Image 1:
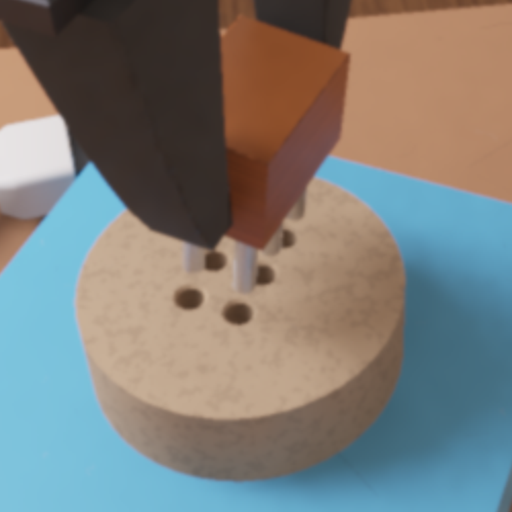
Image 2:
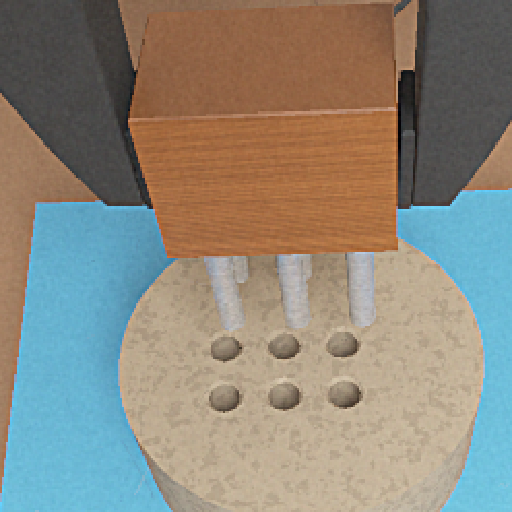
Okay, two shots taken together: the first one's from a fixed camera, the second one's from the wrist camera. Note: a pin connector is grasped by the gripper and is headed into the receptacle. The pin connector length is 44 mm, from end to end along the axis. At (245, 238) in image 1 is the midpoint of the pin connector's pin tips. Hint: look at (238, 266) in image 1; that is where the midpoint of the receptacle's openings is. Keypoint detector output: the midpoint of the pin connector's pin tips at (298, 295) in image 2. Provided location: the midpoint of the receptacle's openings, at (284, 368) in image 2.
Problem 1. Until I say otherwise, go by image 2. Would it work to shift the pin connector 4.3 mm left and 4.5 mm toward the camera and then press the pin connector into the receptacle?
Not yet. Swing the pin connector's back end 6 deg toward the camera, pivoting on its bottom. Roll it 2 deg counterclockwise, as seen from its back end. Then make that move, and guide it straight in.
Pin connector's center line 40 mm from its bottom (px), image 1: (252, 98)
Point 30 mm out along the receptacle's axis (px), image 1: (227, 171)
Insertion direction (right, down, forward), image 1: [-0.01, 0.74, 0.67]
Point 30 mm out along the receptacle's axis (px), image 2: (269, 258)
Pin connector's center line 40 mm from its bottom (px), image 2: (269, 84)
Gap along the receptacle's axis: 15.2 mm
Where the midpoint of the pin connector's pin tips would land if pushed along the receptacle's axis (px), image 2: (303, 348)
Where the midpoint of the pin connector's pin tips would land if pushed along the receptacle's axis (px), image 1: (249, 284)
